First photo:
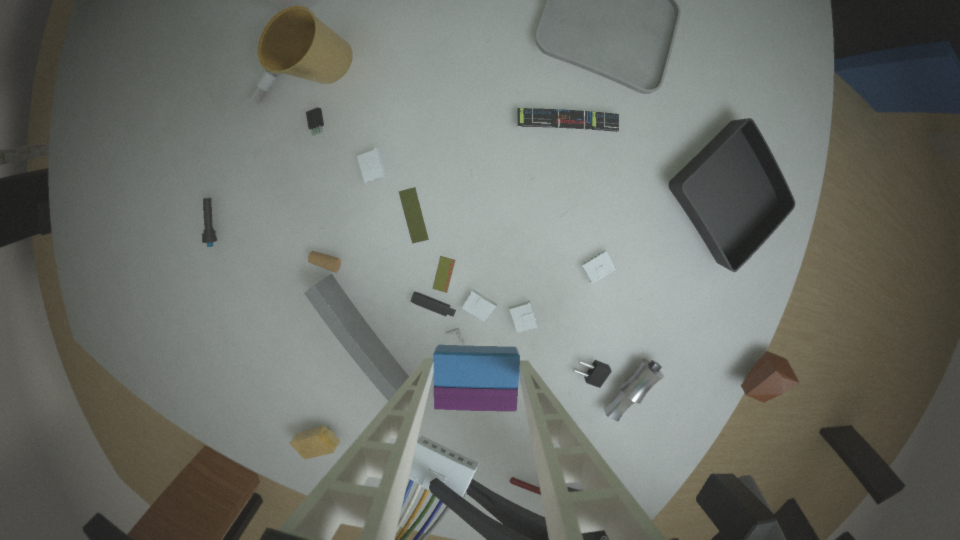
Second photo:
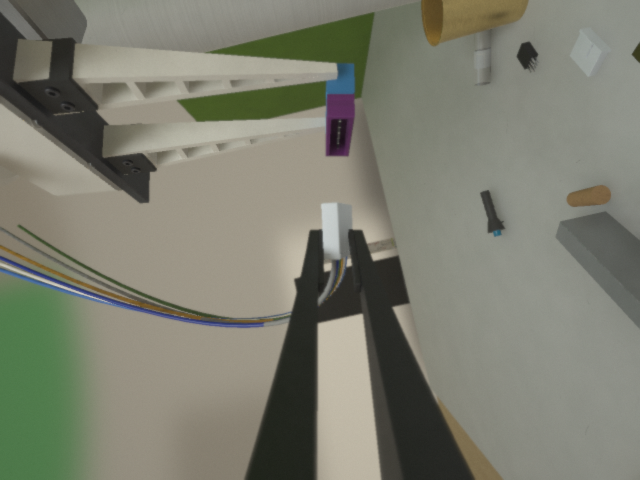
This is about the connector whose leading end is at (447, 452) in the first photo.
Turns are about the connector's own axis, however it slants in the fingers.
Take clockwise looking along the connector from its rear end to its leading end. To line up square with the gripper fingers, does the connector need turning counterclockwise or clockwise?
Clockwise
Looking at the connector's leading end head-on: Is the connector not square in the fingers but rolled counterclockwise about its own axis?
No
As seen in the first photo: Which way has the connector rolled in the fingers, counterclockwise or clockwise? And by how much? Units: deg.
Clockwise, 16 deg
